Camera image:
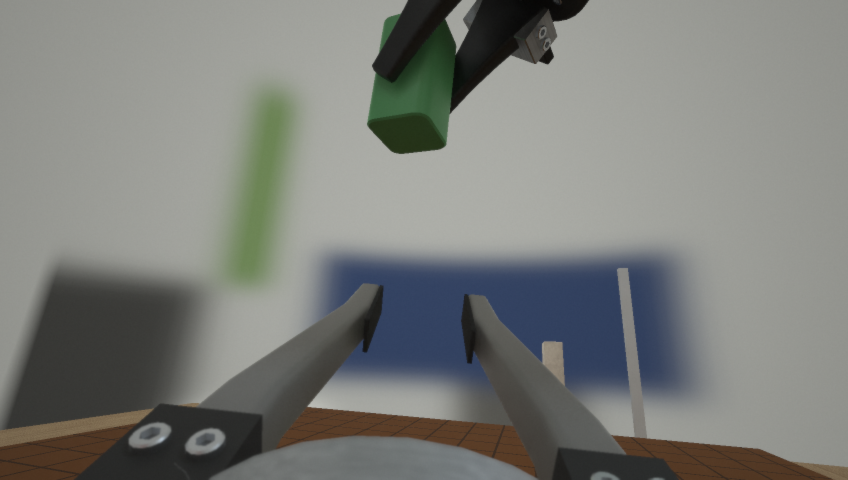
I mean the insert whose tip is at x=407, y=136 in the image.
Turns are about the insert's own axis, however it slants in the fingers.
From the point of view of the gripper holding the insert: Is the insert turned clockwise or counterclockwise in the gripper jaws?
Counterclockwise

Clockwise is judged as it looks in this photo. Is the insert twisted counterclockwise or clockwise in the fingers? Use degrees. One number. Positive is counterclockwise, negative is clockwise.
-9

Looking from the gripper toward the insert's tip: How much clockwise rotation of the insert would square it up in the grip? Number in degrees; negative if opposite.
9
